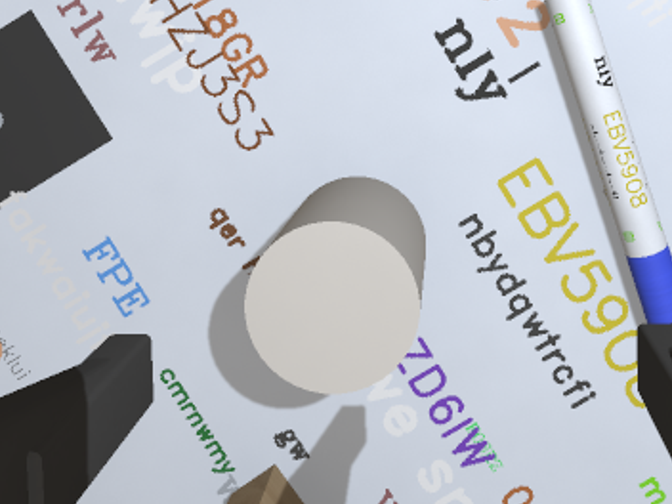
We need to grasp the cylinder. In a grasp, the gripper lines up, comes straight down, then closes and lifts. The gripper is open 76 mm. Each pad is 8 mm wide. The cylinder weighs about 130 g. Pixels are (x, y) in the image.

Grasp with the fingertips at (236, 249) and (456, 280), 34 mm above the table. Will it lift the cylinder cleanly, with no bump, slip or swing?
Yes.
